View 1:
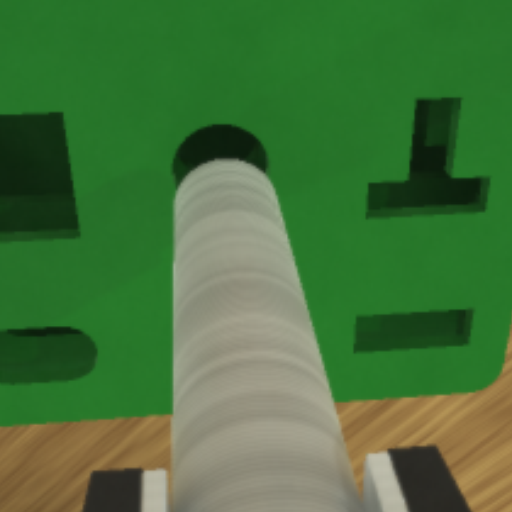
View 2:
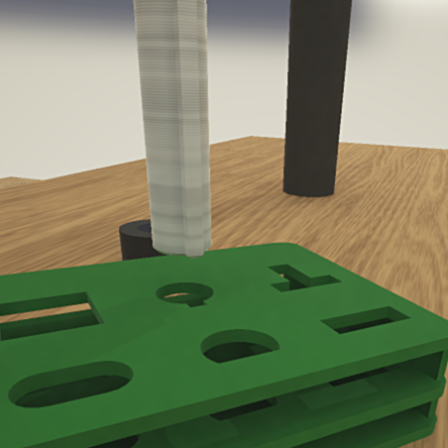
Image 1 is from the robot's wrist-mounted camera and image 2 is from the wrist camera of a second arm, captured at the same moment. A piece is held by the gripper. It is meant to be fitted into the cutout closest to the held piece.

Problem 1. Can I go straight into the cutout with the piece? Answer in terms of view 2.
Yes. It's lined up and straight, so push it straight in.
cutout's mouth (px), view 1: (221, 170)
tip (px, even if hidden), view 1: (225, 204)
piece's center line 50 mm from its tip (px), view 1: (251, 399)
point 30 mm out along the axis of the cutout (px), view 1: (231, 247)
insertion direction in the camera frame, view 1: [-0.08, -0.46, 0.88]
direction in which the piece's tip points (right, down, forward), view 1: [-0.08, -0.46, 0.88]
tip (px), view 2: (182, 248)
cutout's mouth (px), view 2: (184, 292)
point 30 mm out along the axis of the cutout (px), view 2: (180, 197)
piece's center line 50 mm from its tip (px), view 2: (173, 60)
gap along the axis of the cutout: 15 mm
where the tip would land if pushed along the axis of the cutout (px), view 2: (184, 292)
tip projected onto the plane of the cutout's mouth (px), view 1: (221, 170)
